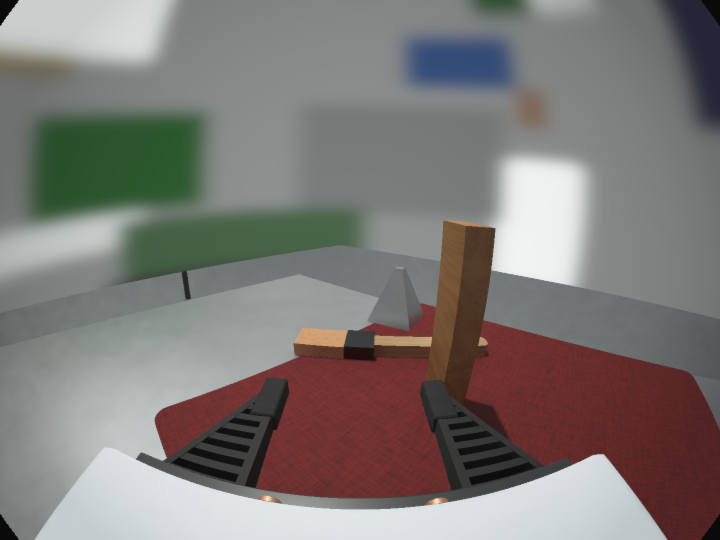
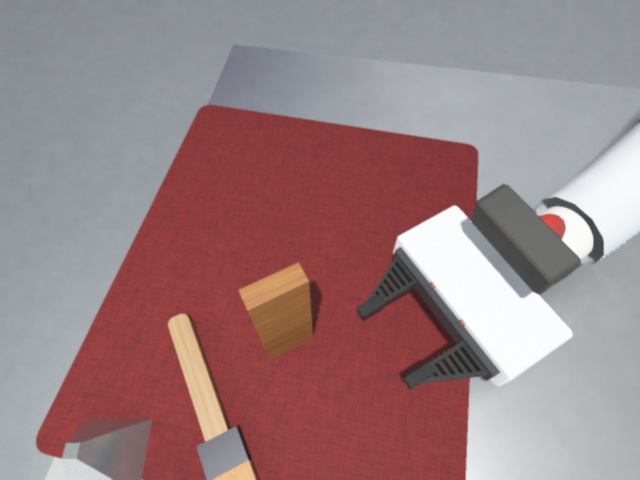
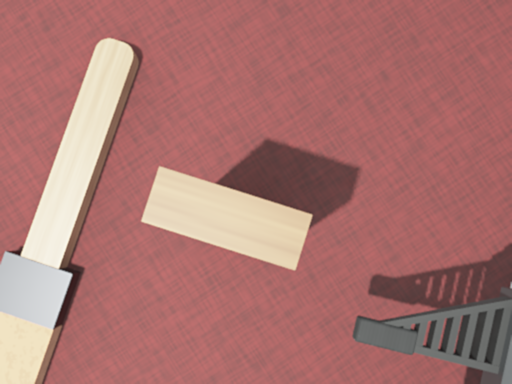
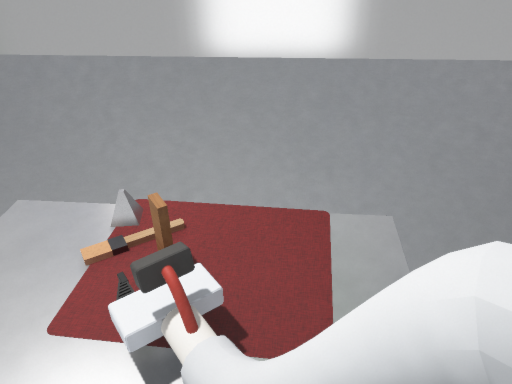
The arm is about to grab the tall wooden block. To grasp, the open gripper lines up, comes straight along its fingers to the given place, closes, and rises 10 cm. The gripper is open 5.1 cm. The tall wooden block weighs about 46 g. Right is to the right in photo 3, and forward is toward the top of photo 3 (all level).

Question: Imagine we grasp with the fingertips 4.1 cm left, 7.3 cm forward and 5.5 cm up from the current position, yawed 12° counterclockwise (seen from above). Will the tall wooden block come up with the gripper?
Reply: Yes
